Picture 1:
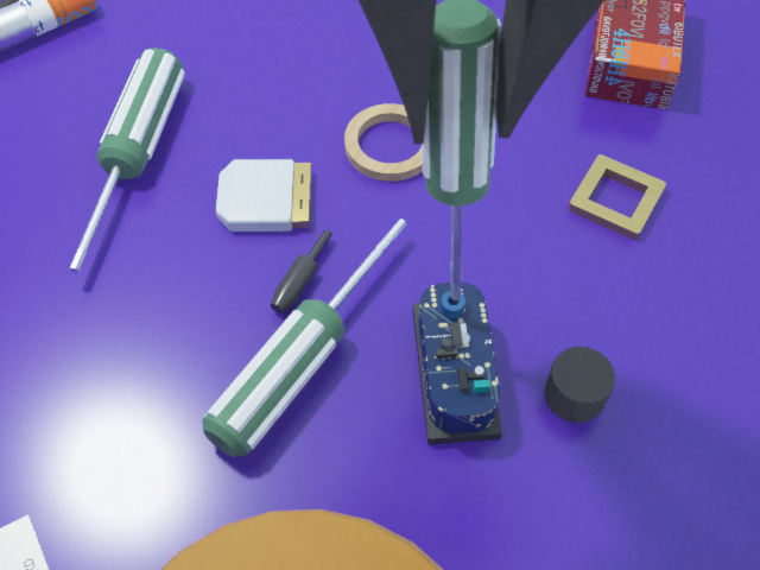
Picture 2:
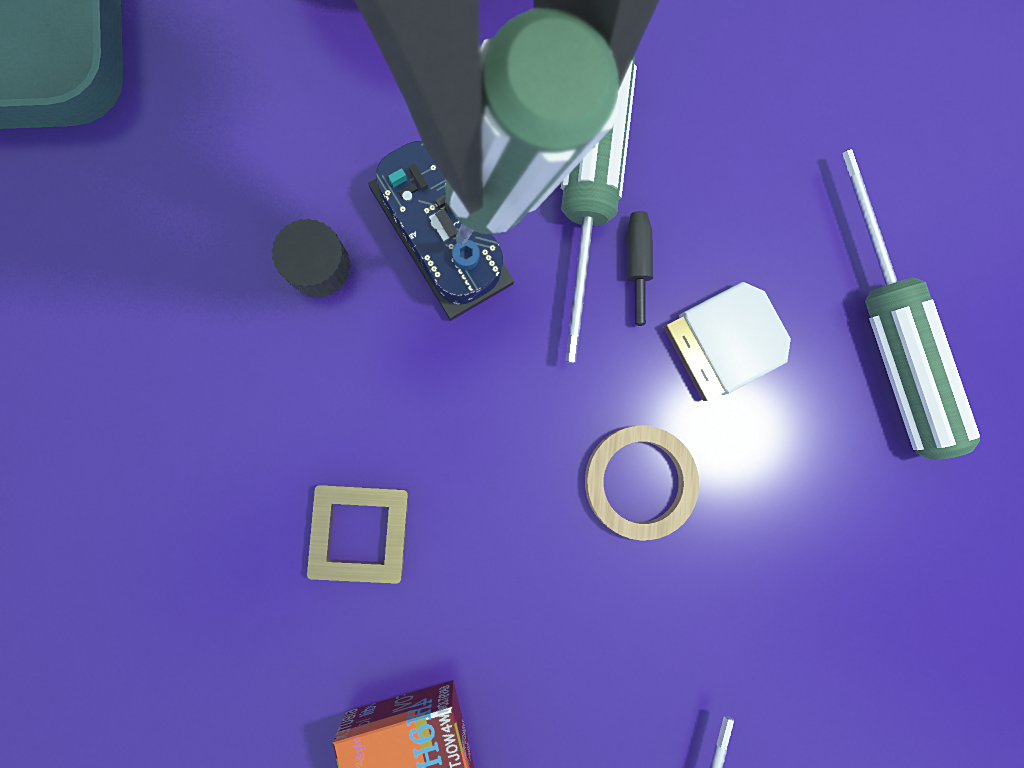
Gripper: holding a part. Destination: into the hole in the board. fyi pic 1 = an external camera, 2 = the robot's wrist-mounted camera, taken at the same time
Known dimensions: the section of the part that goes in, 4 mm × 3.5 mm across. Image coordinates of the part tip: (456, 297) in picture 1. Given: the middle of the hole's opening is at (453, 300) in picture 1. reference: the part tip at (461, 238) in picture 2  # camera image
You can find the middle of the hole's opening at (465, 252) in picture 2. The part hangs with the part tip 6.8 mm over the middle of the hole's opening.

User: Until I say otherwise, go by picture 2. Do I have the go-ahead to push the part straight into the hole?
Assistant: Not yet. Swing the part's top 7° to the left and 6° away from the viewer, pivoting on its tip. Move the part 1.6 mm to the right and 2.4 mm toward the viewer. Then push it straight in.
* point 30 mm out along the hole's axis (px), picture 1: (459, 256)
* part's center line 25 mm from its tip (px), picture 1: (456, 251)
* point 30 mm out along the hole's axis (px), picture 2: (466, 222)
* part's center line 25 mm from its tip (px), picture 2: (470, 221)
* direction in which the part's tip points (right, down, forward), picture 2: [-0.19, -0.02, 0.98]
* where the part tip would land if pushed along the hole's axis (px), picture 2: (461, 245)
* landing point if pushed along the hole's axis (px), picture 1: (454, 306)
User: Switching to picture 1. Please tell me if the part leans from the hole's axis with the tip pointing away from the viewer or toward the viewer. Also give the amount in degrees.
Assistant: 8° toward
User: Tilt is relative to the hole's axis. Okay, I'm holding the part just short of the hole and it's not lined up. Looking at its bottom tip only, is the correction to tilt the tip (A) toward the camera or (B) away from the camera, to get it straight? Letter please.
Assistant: B
